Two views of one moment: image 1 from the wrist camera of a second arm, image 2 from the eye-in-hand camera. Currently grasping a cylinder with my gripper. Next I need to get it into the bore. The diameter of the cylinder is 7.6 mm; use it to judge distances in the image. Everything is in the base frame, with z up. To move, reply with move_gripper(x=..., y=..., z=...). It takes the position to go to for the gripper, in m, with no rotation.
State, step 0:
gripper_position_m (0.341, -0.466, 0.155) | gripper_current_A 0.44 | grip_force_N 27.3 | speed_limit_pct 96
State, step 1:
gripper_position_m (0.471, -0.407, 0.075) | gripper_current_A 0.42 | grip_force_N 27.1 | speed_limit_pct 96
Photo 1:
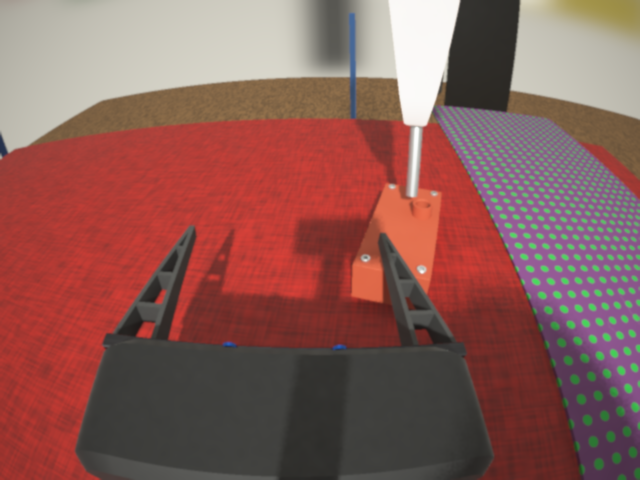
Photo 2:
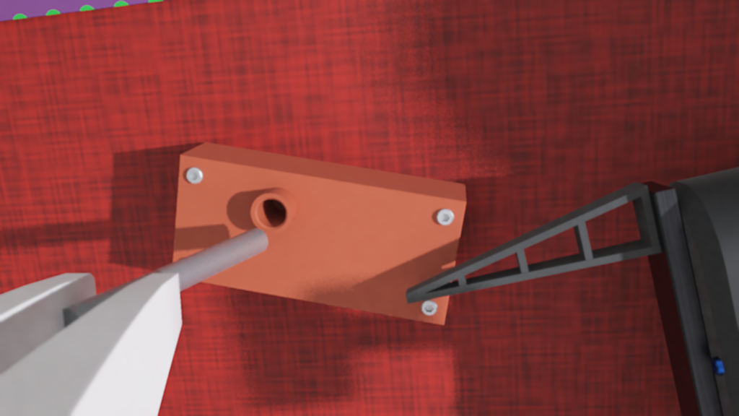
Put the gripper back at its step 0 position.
move_gripper(x=0.341, y=-0.466, z=0.155)
